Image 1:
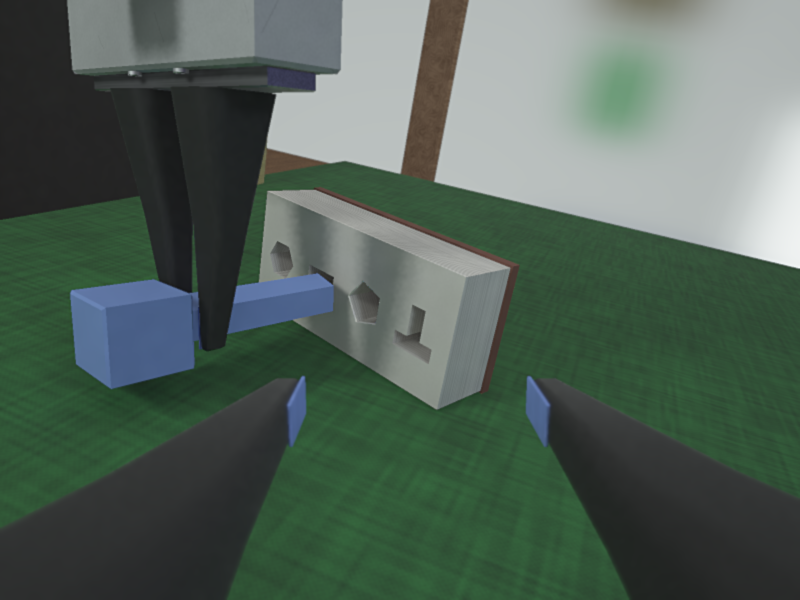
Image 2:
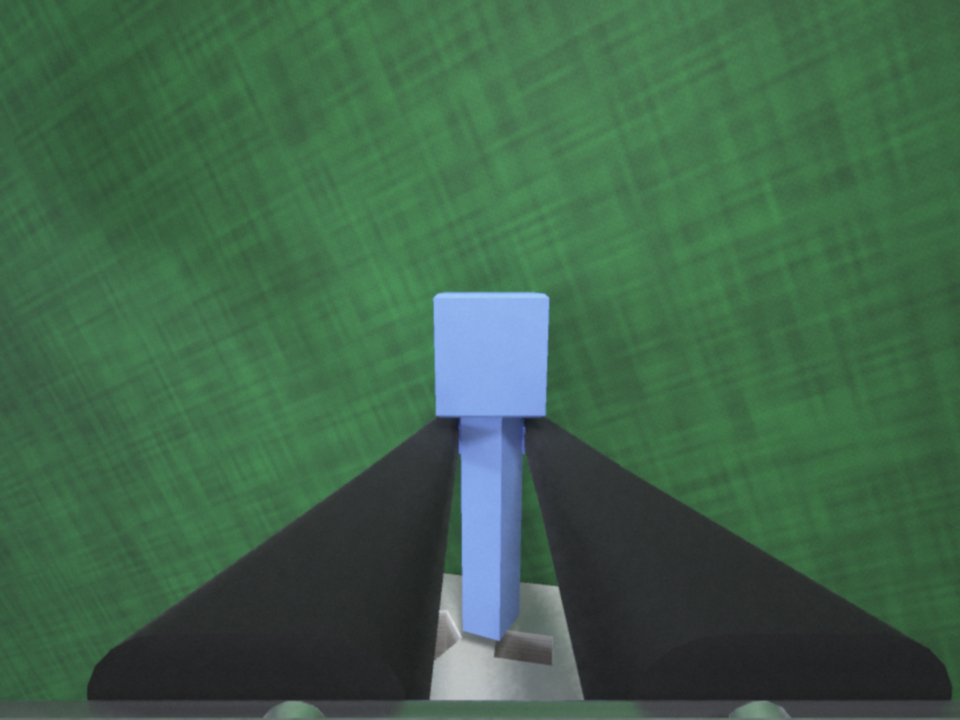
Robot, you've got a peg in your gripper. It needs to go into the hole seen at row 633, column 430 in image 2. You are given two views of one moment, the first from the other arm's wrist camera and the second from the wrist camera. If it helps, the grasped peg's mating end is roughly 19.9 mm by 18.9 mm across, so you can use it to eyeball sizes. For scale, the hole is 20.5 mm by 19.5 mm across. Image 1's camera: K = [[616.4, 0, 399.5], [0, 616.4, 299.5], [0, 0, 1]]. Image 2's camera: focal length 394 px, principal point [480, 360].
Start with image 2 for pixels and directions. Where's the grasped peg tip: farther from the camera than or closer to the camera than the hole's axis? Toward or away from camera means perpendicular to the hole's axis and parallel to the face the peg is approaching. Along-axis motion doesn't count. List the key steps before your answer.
Image 2: tip at [488, 615], hole at [430, 633]
Image 1: tip at [321, 294], hole at [364, 304]
Let g be the gap along the axis, d the offset away from image 2's camera, and s the offset to the right in image 2
s ≈ 20.1 mm
In image 2 it looks 3.1 mm out along the axis: 0.71 g + 0.71 d - 0.06 s = 3.1
In image 1 it looks -8.7 mm across the axis (down is positive): 0.95 d - 0.3 s = -8.7
Solving: g = 8.9 mm, d = -2.8 mm
Final answer: closer
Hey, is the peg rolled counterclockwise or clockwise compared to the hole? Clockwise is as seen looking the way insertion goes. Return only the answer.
counterclockwise
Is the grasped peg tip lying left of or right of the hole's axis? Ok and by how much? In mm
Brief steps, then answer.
Tip at [488, 615], hole at [430, 633]
Gap along the axis ≈ 8.9 mm
Pushed straight in, it lands at [488, 637]
Its miss has a component of 58.3 px right
Scale that way ≈ 2.9 px/mm
Offset = 58.3 / 2.9 = 20.1 mm
Final answer: 20.1 mm right
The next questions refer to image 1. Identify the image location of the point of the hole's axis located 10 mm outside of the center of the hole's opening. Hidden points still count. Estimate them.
[348, 307]
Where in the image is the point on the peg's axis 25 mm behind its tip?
[279, 302]
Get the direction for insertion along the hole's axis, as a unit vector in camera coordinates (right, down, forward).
[0.68, -0.15, 0.72]
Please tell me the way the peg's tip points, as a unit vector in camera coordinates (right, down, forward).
[0.68, -0.15, 0.72]
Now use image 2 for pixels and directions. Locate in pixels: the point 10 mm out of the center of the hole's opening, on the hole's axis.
[429, 608]
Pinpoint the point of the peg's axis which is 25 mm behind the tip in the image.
[488, 549]
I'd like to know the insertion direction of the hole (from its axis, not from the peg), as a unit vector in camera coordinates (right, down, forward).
[0.00, 0.98, 0.18]
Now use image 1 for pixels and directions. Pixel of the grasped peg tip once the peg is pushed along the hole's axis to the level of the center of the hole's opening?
[335, 292]
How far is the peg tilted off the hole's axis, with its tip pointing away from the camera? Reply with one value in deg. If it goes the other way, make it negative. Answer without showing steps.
0
